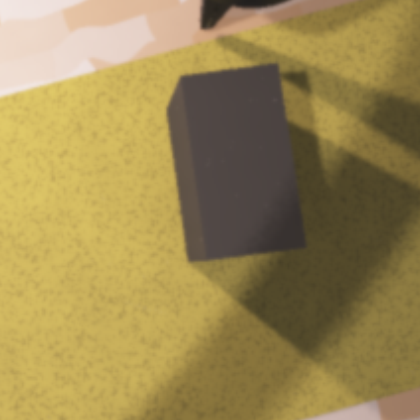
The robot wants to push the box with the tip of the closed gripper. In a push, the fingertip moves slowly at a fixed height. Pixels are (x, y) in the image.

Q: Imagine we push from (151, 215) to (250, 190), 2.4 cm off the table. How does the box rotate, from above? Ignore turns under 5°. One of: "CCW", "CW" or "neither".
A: CCW
